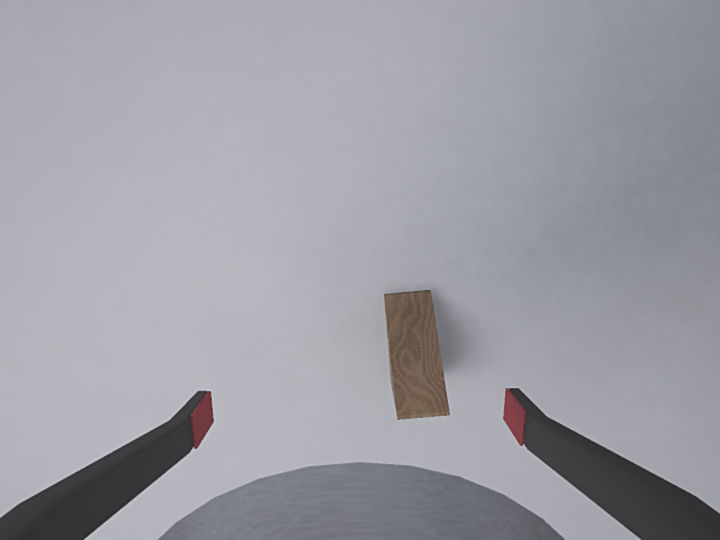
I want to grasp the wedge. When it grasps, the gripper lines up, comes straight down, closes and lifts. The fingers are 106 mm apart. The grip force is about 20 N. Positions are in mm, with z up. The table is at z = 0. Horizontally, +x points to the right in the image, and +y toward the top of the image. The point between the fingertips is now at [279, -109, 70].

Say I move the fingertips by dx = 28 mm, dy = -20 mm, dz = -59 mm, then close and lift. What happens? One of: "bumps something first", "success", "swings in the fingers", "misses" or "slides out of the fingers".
success

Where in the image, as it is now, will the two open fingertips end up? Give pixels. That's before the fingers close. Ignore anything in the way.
[311, 377] and [512, 375]
